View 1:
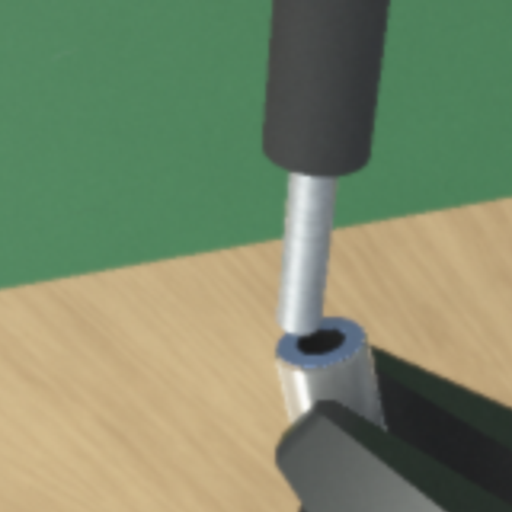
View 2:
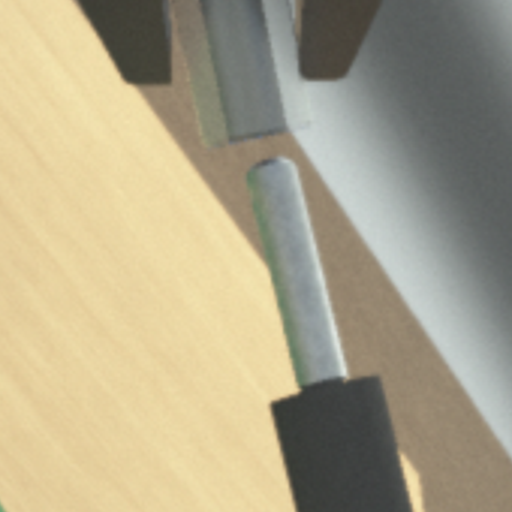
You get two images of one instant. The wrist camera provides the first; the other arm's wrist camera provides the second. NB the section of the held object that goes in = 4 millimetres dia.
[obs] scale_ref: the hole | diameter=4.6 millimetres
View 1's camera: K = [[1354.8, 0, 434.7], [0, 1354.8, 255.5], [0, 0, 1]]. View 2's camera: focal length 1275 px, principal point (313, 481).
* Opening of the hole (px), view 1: (320, 341)
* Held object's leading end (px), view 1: (298, 325)
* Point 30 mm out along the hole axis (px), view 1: (254, 25)
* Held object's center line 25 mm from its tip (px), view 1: (324, 72)
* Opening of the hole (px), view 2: (258, 137)
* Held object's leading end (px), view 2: (268, 163)
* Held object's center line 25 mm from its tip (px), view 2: (346, 477)
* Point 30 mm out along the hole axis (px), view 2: (335, 509)
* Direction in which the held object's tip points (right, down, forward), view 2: [-0.24, -0.97, 0.00]
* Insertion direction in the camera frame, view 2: [-0.20, -0.94, -0.26]
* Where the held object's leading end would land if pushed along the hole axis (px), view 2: (262, 136)
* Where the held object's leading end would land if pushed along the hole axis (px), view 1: (302, 344)
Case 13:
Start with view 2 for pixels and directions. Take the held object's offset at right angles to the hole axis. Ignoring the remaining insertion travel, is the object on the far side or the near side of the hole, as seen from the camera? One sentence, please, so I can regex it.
It is on the far side.
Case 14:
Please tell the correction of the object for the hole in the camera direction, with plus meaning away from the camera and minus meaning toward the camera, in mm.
-1.6 mm
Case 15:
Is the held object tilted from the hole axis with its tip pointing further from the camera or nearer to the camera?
Further
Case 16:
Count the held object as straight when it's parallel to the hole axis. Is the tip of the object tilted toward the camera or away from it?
away
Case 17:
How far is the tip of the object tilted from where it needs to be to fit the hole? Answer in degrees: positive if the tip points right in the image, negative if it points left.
-2°
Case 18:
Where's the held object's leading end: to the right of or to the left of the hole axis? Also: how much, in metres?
Right, 0.0003 m
